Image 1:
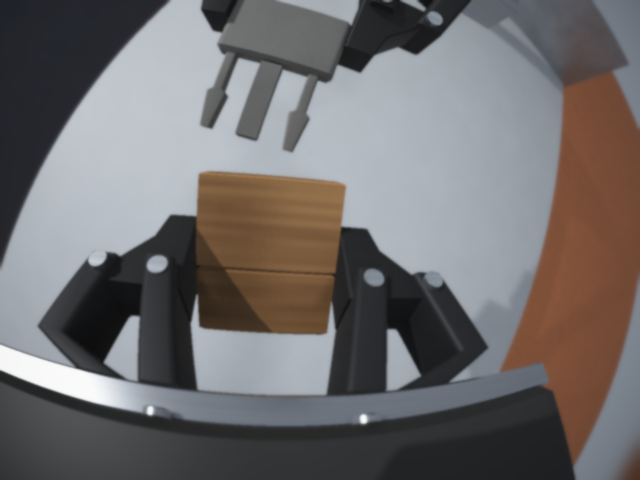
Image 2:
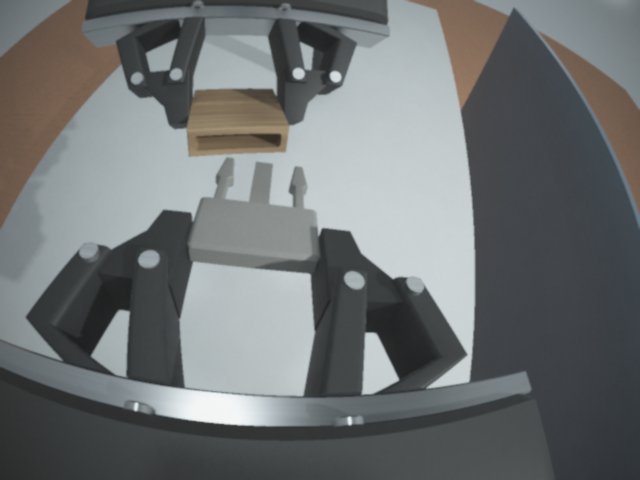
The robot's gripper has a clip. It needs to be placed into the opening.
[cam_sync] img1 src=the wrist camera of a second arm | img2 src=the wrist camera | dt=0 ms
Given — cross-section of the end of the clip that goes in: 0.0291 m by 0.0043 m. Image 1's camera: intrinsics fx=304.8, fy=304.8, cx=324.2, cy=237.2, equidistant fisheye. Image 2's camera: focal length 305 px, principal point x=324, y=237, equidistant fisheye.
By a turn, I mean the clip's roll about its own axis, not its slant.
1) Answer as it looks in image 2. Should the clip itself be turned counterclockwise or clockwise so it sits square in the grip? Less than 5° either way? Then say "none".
none
